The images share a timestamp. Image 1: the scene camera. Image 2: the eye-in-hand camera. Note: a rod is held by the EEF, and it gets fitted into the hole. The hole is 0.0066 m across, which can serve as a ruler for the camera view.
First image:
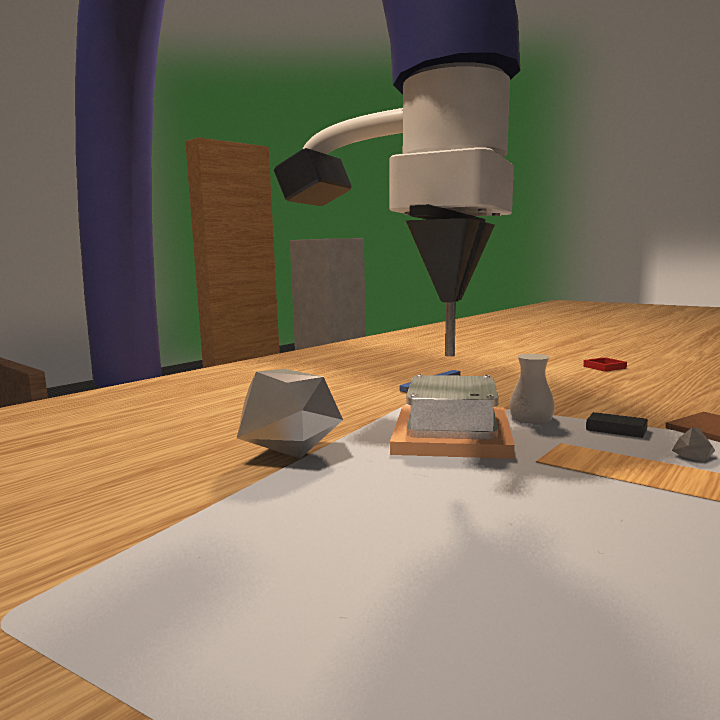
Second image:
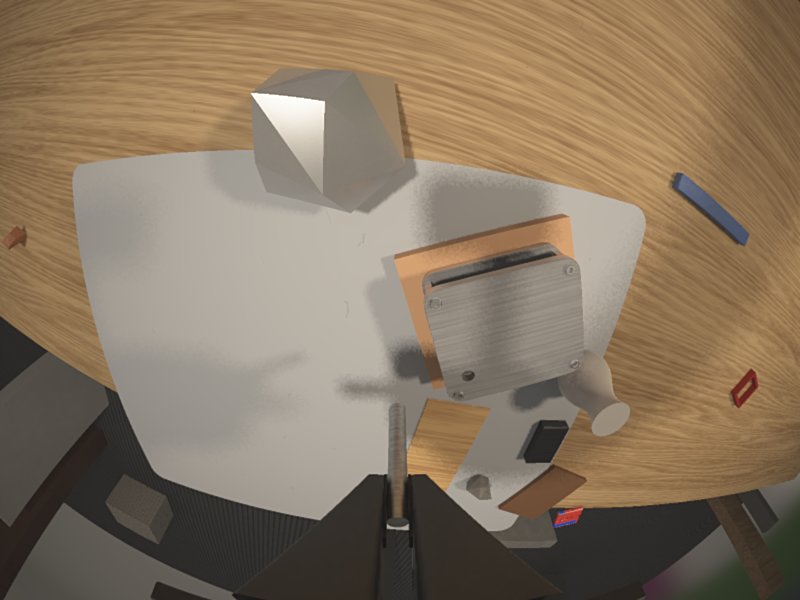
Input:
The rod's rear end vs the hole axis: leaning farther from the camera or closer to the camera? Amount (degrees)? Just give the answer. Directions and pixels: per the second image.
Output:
1° farther

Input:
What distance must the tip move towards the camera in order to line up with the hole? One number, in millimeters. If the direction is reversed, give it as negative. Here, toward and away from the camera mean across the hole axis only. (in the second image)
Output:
-12.1

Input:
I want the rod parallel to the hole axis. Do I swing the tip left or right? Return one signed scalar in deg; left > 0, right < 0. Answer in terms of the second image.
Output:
-2

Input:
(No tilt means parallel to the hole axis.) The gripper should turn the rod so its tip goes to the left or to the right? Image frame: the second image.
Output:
So the tip goes to the right.

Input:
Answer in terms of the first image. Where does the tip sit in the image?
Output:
(449, 355)

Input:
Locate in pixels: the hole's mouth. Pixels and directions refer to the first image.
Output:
(474, 394)

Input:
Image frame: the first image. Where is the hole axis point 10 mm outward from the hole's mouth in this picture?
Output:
(474, 380)

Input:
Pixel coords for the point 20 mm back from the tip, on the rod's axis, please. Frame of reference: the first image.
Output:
(450, 324)

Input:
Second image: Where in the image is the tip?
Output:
(397, 408)

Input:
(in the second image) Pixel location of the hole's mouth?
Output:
(468, 375)

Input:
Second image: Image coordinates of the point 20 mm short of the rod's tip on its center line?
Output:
(397, 447)

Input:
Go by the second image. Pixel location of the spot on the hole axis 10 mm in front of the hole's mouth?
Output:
(471, 388)

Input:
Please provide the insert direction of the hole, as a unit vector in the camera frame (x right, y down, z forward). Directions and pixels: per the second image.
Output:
[0.03, -0.40, 0.92]

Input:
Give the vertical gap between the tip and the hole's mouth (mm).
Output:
32.5

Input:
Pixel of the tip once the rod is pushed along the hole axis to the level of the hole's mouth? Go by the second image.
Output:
(399, 362)

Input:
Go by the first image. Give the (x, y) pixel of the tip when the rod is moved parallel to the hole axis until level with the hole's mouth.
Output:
(449, 405)

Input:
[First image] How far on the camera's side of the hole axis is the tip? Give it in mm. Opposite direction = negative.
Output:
29.1

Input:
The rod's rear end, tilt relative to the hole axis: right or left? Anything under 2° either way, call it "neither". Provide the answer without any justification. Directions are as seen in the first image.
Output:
neither

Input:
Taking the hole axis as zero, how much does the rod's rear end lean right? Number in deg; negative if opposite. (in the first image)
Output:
1
